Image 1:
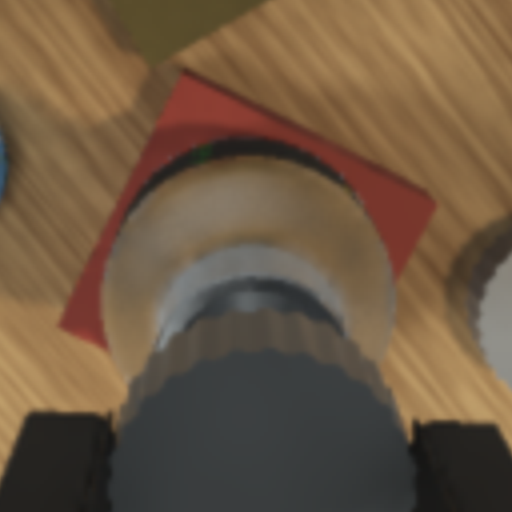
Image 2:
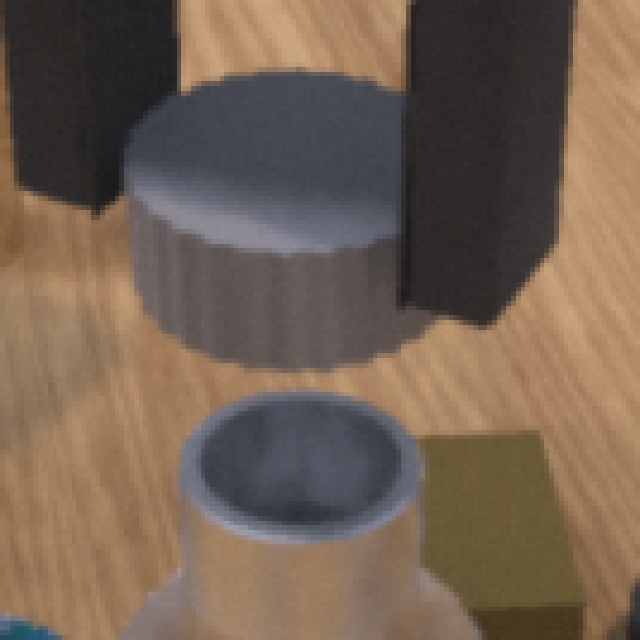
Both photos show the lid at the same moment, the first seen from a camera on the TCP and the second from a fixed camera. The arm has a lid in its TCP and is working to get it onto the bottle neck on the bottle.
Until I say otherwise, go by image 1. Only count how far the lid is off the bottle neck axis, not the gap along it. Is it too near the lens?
No

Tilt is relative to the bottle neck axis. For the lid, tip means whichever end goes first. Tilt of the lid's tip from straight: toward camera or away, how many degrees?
Toward, 2°
